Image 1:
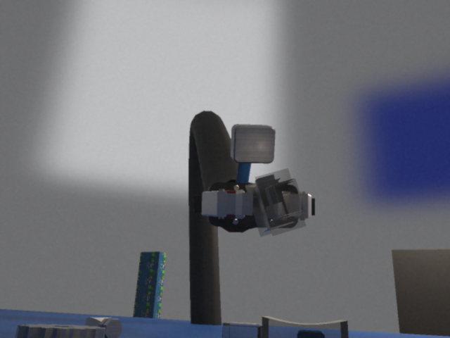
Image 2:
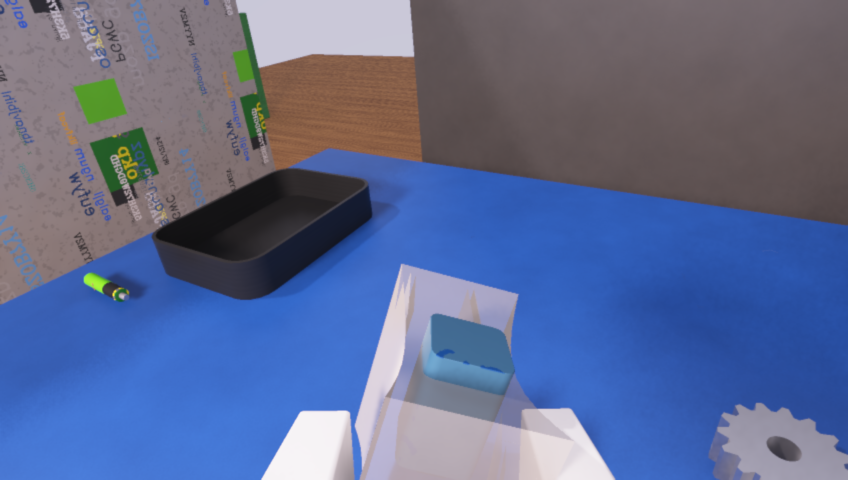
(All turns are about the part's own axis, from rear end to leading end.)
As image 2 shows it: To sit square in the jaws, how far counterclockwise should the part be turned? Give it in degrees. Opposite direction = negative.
17

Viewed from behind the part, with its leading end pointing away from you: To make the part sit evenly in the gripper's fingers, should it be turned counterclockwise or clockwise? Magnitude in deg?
Counterclockwise, 17 degrees

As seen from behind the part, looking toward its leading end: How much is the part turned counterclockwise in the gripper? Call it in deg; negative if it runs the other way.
-17

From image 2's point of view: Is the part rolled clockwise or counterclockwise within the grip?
Clockwise

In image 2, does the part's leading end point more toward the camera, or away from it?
Away
